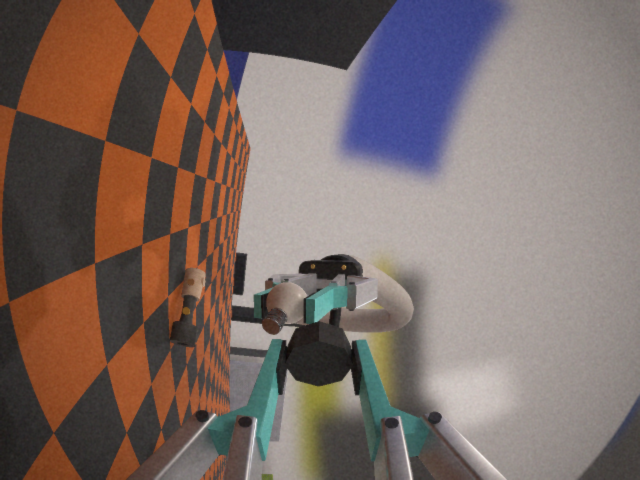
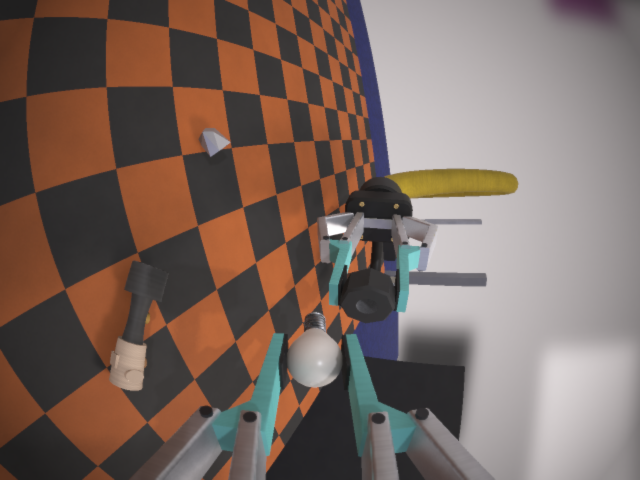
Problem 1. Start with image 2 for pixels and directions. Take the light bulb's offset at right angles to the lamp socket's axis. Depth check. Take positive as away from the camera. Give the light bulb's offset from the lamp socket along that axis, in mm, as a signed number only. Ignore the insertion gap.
+5
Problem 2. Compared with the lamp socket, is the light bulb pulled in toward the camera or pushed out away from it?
Pushed out
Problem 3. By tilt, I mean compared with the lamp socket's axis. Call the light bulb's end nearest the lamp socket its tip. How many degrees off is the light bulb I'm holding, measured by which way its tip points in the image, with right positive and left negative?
-13.2°
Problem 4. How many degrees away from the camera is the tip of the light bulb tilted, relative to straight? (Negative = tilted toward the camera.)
4.5°
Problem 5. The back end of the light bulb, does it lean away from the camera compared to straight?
No
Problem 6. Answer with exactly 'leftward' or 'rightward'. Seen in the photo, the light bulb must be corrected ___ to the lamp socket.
rightward
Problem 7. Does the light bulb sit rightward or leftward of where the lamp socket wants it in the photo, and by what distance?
Leftward, 27 mm
